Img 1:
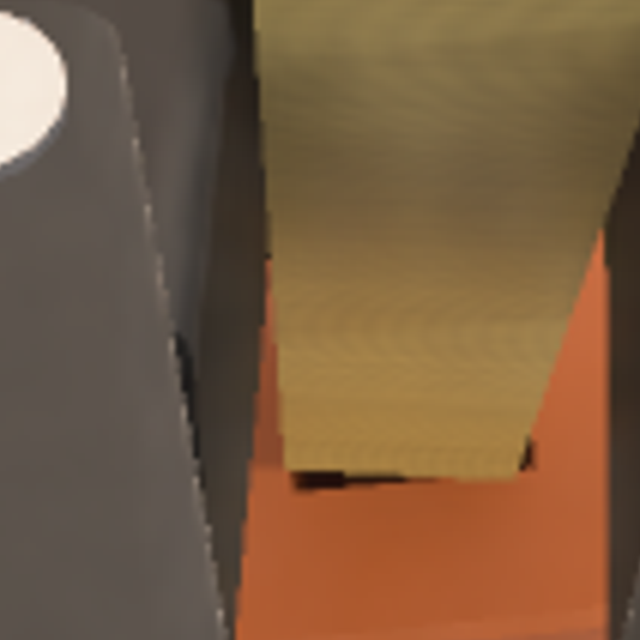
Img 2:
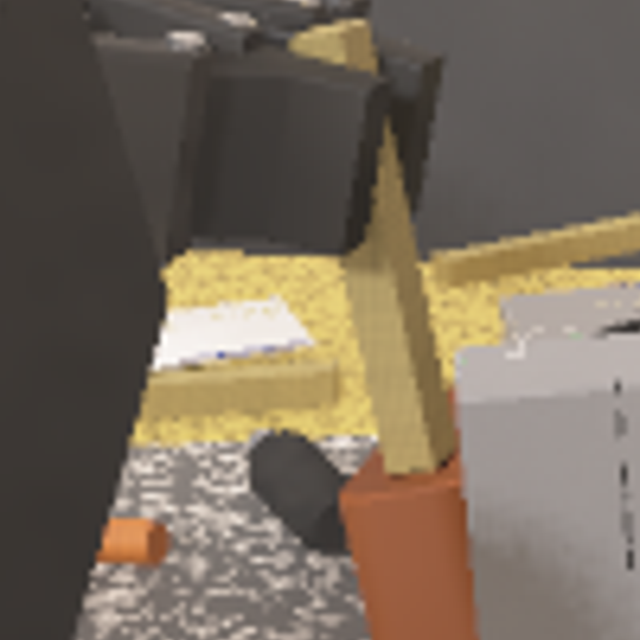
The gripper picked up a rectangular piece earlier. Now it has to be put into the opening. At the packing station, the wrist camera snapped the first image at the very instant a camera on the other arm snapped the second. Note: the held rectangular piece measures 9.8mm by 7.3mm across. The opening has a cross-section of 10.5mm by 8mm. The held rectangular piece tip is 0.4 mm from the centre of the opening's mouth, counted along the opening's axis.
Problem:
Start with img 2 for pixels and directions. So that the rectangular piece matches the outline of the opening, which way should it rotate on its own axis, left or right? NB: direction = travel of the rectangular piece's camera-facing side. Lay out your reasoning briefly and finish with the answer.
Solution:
Across its tip, its midline runs from [399, 461] to [446, 457]
Matched to the opening, that would run from [398, 463] to [447, 456]
So it's rolled about 9° left
Answer: right
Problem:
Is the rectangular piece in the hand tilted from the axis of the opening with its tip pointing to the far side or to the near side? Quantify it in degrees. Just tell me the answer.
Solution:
far side, 2°
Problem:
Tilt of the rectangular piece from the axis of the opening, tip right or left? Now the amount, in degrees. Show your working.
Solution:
Tip at [423, 459]
50 mm back along its center line: [348, 117]
If it were straight, that would be at [347, 115]
The difference has a component of 0.5 px right
At about 7.37 px/mm, that's 0.5 / 7.37 = 0.1 mm
Its rear end leans asin(0.1 / 50) = 0° that way
Answer: 0°
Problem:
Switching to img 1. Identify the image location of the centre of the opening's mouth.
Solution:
[404, 389]
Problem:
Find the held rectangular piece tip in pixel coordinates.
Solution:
[402, 391]
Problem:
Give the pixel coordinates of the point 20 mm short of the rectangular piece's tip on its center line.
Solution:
[417, 278]
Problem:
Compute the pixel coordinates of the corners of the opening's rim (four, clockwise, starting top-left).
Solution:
[275, 311], [514, 286], [536, 468], [292, 493]
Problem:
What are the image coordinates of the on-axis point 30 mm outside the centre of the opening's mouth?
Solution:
[399, 215]
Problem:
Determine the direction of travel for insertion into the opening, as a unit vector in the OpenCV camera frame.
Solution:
[0.04, 0.28, 0.96]
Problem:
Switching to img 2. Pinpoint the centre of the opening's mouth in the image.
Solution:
[424, 462]
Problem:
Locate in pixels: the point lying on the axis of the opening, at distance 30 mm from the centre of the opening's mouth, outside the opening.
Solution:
[379, 258]
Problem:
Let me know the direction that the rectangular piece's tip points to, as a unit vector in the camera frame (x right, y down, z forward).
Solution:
[0.17, 0.95, 0.26]
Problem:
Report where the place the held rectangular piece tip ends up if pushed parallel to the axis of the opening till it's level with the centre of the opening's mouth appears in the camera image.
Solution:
[423, 462]
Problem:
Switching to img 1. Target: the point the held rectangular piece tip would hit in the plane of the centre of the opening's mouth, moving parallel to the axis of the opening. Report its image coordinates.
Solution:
[402, 392]
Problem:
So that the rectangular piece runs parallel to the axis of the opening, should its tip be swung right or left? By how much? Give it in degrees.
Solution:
right, 2°
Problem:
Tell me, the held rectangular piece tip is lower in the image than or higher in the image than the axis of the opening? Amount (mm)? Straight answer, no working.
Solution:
lower, 0.2 mm
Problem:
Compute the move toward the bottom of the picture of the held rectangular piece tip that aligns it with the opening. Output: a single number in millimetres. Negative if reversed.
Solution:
-0.2
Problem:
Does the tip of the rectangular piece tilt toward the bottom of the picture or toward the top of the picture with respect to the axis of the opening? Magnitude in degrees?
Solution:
down, 1°
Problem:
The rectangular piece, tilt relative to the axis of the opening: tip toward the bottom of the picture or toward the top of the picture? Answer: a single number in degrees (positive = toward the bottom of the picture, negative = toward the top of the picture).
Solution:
1
